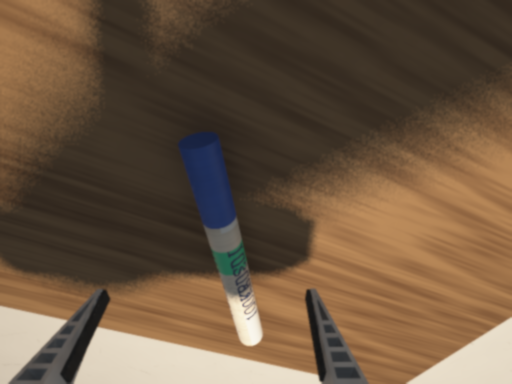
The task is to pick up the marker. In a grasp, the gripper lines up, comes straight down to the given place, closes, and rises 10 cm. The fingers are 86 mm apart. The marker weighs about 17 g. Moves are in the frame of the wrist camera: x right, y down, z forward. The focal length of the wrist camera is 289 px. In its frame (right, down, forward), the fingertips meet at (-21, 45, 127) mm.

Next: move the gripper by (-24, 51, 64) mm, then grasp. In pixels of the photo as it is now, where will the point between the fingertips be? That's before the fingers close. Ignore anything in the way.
(187, 337)

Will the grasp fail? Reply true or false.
true

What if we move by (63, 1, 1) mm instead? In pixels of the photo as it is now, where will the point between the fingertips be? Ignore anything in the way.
(351, 296)

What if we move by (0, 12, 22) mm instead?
(214, 302)
